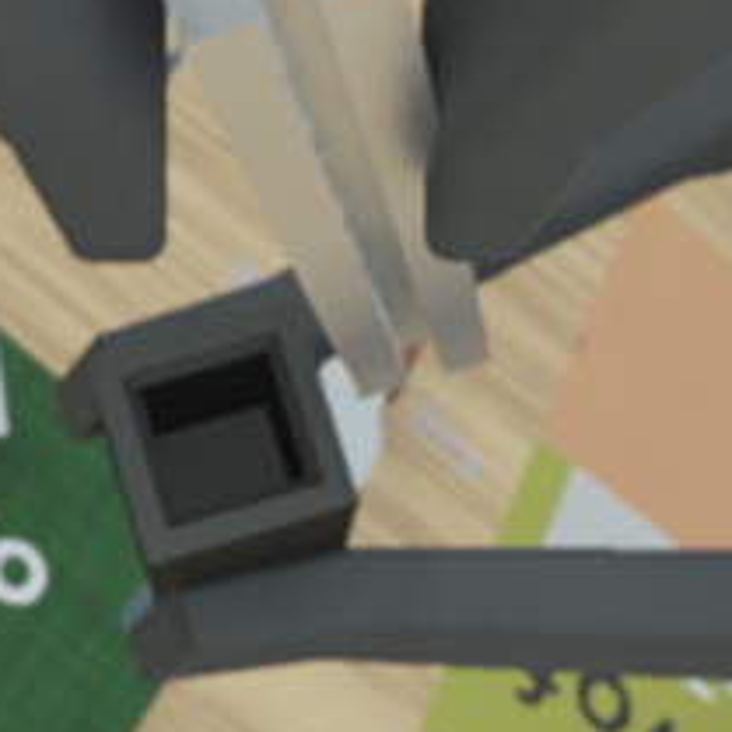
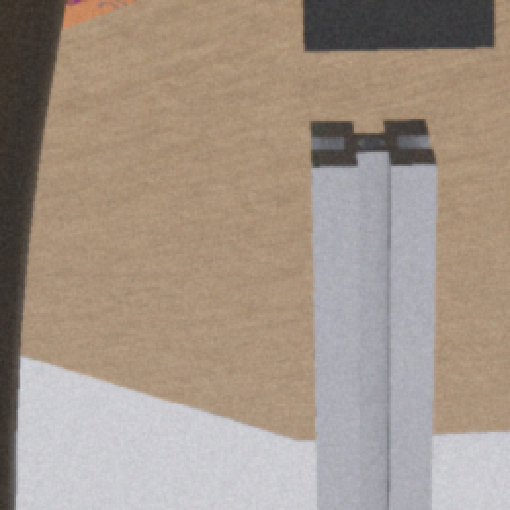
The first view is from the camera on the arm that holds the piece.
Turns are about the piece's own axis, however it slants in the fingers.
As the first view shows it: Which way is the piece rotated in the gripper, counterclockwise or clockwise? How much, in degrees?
counterclockwise, 15°

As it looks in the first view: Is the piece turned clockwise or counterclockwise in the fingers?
counterclockwise
